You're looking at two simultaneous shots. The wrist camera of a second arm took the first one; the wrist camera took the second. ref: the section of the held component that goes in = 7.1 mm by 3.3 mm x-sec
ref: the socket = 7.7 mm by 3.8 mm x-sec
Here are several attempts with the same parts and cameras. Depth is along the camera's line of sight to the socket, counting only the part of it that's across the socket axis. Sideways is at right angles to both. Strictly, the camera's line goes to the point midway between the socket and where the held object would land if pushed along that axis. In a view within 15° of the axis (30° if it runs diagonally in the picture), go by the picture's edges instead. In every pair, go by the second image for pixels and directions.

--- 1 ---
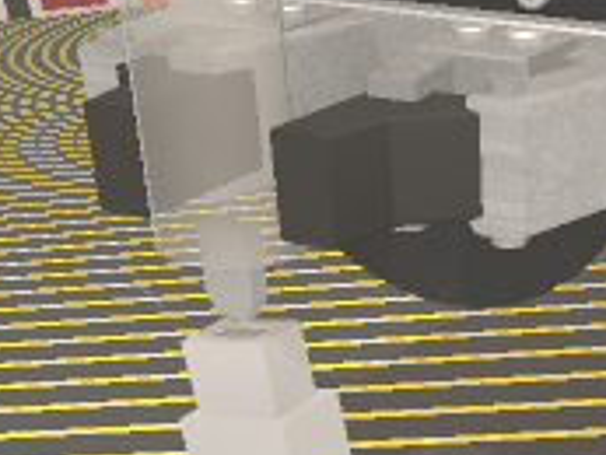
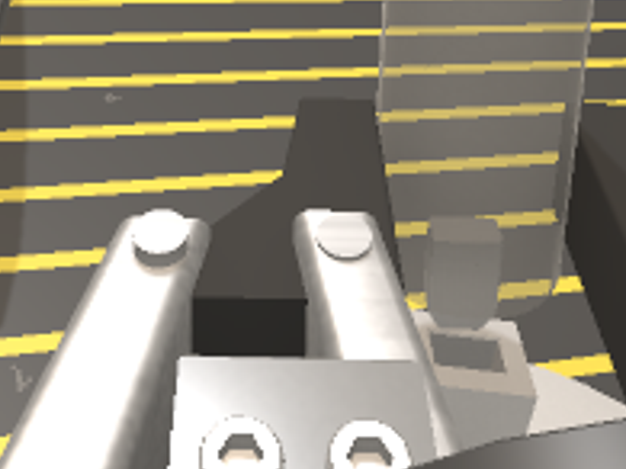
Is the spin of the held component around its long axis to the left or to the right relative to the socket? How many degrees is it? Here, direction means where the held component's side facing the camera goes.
1° left

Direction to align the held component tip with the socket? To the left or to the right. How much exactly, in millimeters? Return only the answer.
1.8 mm right

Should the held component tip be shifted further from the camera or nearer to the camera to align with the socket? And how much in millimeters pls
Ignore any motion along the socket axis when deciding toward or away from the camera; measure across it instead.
0.5 mm nearer

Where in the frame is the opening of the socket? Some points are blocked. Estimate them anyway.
[468, 351]

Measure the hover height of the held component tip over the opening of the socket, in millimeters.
2.5

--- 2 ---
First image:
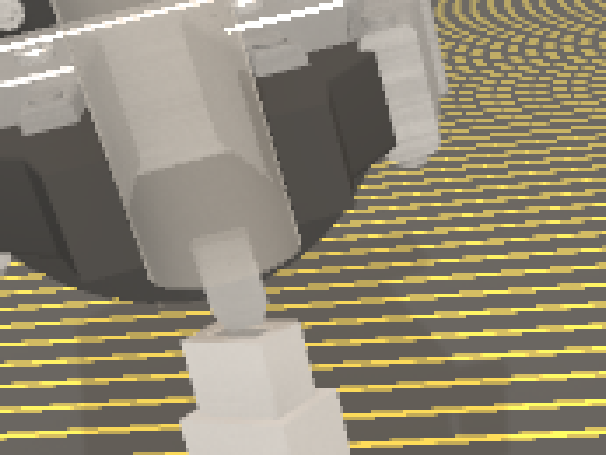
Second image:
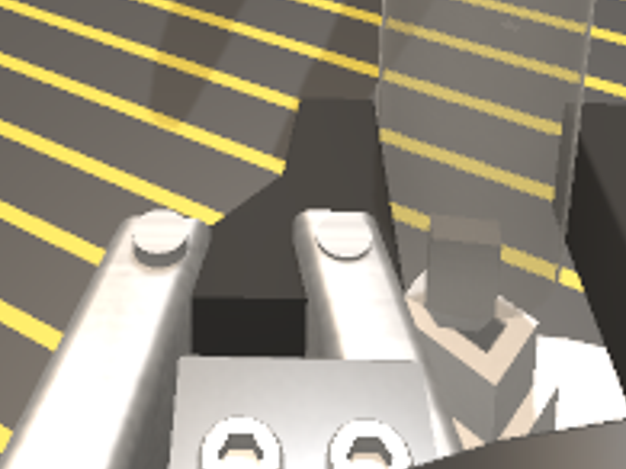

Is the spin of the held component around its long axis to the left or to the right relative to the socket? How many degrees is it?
36° right

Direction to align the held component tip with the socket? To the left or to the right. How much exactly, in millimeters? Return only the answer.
0.8 mm right

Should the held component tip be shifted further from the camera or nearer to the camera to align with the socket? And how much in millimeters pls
1.2 mm further

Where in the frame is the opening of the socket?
[464, 315]

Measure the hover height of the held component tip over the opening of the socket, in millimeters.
0.4

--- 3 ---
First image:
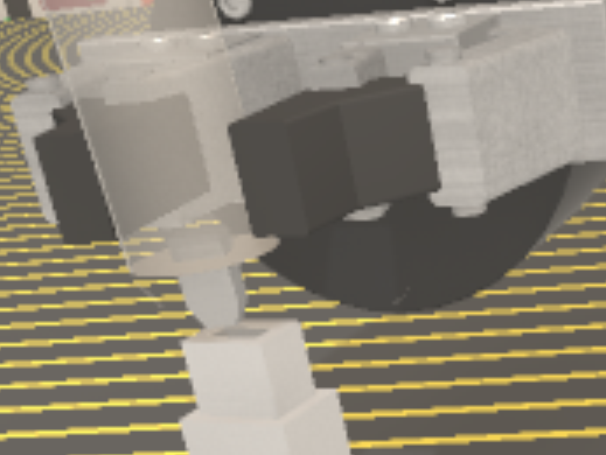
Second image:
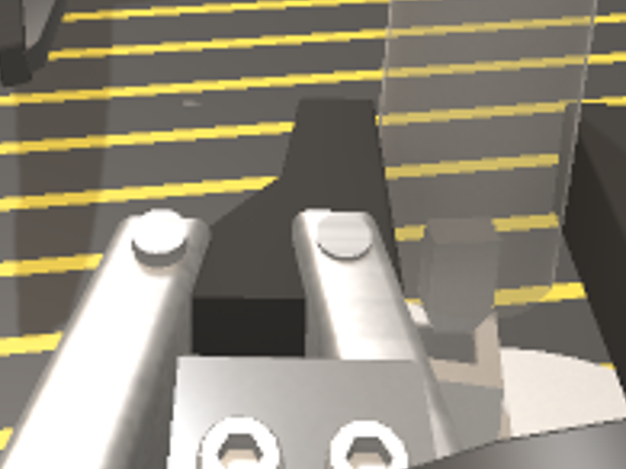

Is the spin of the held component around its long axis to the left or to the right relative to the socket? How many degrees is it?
14° right

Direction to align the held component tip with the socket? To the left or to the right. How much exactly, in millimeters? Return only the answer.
1.2 mm left

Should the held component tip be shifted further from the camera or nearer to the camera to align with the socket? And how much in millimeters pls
1.3 mm nearer

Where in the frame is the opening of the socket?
[438, 341]

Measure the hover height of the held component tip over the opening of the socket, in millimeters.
1.3

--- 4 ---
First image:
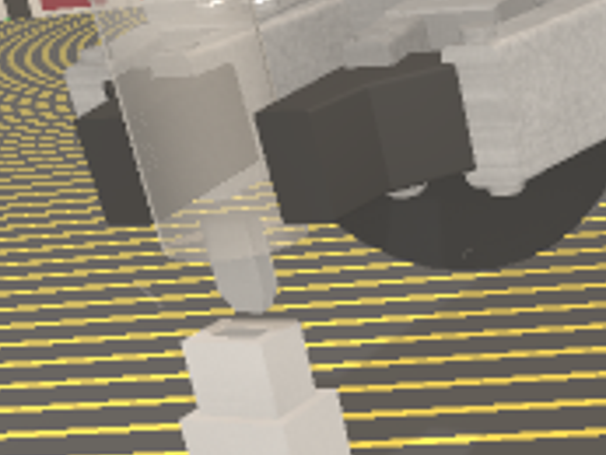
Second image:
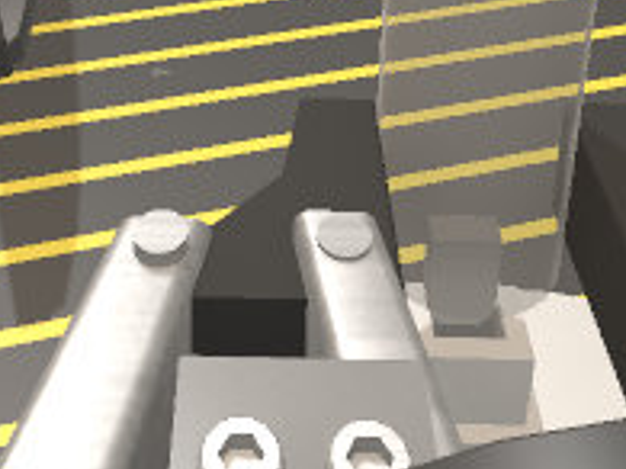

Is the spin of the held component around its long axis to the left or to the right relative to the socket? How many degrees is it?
1° right

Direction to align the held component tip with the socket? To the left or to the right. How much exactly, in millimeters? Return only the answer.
1.2 mm right

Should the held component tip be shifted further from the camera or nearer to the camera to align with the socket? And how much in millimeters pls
2.0 mm further

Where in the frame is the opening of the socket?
[467, 319]

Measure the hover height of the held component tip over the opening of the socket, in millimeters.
2.5

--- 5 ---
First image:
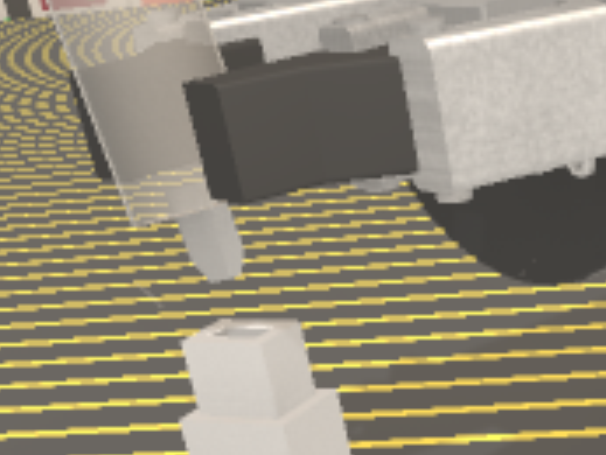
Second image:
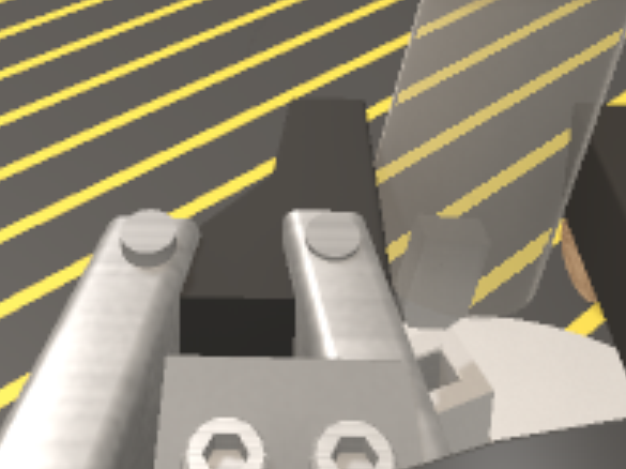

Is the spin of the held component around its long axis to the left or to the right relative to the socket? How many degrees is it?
15° left

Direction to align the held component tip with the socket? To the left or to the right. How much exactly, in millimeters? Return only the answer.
0.1 mm right

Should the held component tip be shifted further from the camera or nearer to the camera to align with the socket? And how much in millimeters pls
0.2 mm nearer

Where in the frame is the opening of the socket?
[421, 374]

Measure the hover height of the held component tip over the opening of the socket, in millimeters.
7.2

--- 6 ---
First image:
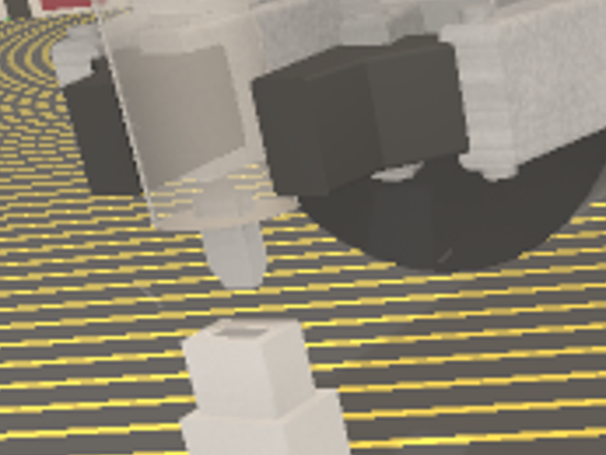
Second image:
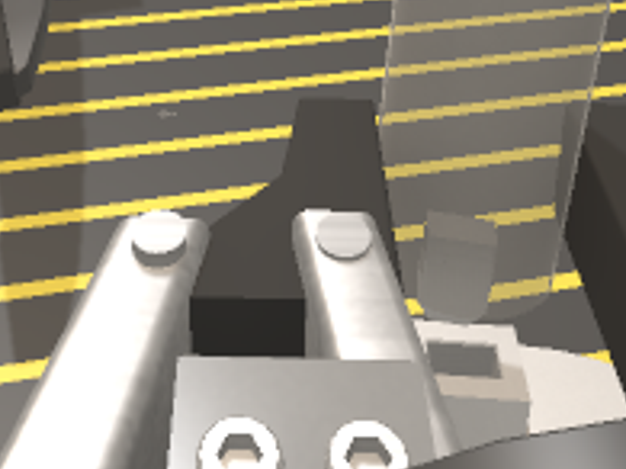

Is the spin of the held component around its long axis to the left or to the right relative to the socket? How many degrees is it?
4° left

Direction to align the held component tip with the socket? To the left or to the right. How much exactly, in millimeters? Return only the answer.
2.2 mm right

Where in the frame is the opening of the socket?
[463, 358]

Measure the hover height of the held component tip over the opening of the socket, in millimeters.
6.1
